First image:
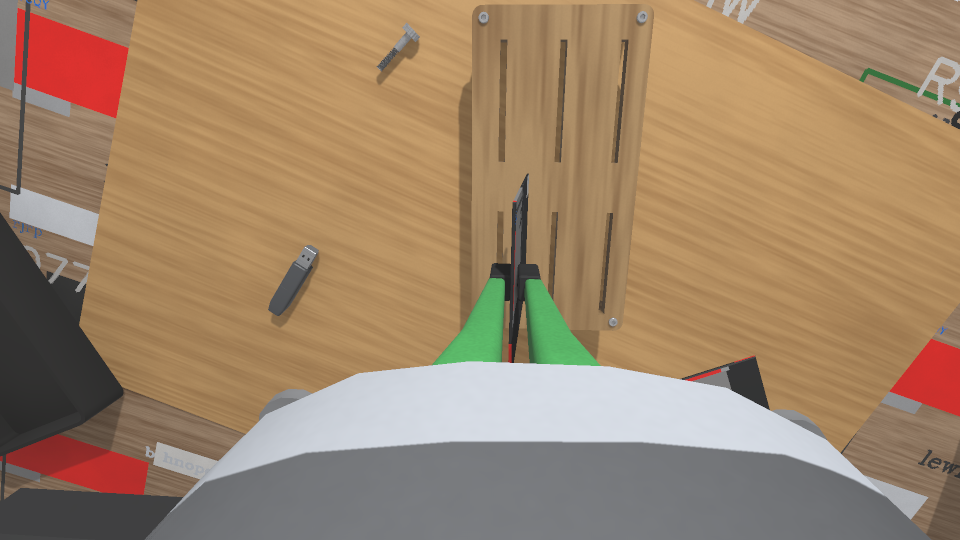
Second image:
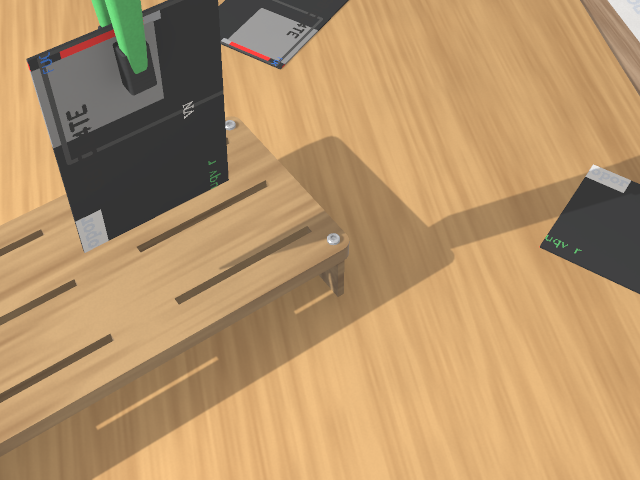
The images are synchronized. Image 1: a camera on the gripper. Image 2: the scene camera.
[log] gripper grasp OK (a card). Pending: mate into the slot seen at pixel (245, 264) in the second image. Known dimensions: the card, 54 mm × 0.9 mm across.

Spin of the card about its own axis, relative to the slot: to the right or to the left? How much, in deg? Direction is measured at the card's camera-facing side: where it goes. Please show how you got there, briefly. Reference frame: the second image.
Across its tip, its midline runs from [88, 250] to [224, 181]
Matched to the slot, that would run from [88, 250] to [224, 181]
So it's rolled about 0°
Answer: 0°
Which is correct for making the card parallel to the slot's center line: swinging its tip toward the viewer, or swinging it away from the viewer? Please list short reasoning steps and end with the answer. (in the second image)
If it were straight, the card would be seen about 41° from end-on
It's seen about 36° from end-on
Its rear end leans 41 - 36 = 5° toward the viewer, so its tip points away from the viewer
Answer: toward
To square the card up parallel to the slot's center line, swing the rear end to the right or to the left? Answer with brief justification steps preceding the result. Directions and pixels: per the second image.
Tip at [158, 215]
50 mm back along its center line: [141, 113]
If it were straight, that would be at [132, 103]
The difference has a component of 7.5 px to the right
At about 3.52 px/mm, that's 7.5 / 3.52 = 2.1 mm
Its rear end leans asin(2.1 / 50) = 2° that way, so its tip points to the left
Answer: left
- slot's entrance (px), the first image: [499, 263]
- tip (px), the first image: [525, 233]
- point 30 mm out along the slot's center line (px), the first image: [499, 280]
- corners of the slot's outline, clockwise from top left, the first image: [497, 211], [503, 211], [501, 312], [495, 312]
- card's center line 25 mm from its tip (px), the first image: [523, 246]
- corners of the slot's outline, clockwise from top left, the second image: [174, 298], [307, 225], [312, 231], [178, 304]
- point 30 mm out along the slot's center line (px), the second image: [237, 210]
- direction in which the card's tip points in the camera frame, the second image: [-0.04, 0.56, 0.83]
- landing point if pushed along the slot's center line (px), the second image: [172, 273]
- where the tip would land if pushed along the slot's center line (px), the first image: [522, 220]
